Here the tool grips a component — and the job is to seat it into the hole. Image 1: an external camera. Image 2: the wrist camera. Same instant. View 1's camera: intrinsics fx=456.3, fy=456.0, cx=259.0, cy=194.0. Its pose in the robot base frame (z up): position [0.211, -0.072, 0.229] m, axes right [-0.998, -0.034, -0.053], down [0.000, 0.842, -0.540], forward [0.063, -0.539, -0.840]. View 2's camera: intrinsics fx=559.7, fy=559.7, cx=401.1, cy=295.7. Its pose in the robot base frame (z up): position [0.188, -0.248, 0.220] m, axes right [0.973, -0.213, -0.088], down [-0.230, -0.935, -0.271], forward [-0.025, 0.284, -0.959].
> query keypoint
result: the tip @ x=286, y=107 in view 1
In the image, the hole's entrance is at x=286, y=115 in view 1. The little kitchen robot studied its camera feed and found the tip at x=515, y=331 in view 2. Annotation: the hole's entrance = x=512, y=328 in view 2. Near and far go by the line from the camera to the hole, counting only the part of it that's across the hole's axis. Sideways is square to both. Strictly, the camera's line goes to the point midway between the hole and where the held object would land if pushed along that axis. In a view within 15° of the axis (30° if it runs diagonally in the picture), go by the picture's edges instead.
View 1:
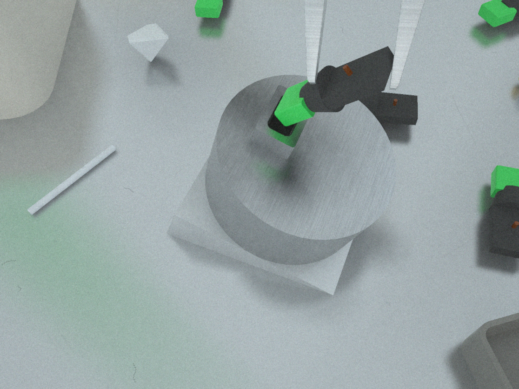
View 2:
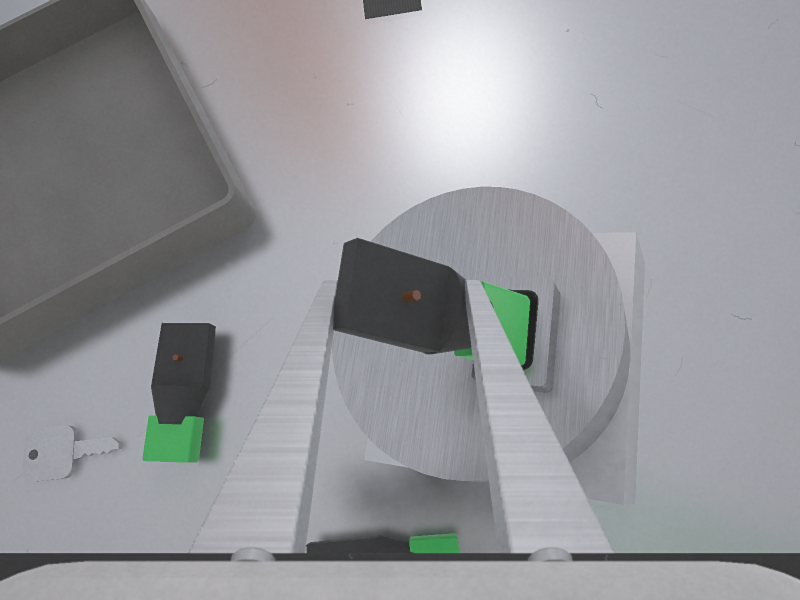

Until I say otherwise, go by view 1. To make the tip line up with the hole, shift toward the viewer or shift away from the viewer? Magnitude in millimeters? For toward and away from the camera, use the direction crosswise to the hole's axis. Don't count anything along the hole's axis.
toward, 1.6 mm

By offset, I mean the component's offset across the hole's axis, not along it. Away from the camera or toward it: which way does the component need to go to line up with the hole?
toward

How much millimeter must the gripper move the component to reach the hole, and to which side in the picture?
1.6 mm to the right

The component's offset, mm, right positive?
-1.6 mm

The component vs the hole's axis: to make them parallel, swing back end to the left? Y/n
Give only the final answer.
yes

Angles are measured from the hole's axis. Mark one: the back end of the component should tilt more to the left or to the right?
left

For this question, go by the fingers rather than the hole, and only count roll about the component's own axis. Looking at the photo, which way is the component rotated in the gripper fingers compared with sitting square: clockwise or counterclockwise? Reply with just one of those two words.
clockwise

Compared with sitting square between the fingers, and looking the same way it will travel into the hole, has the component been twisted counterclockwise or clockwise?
clockwise
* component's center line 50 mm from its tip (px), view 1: x=380, y=70
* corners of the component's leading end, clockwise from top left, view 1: x=287, y=88, x=298, y=101, x=285, y=126, x=273, y=113
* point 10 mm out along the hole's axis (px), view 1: x=292, y=102
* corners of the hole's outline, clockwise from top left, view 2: x=496, y=291, x=537, y=292, x=530, y=369, x=487, y=365
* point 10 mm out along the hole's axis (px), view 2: x=504, y=319
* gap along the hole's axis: 3.2 mm
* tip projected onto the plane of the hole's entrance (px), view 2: x=518, y=334
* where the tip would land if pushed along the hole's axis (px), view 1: x=284, y=111

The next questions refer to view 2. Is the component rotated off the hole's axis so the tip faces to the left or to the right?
right

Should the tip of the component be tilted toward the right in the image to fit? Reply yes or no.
no

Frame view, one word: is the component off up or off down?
down

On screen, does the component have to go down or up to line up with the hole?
Up
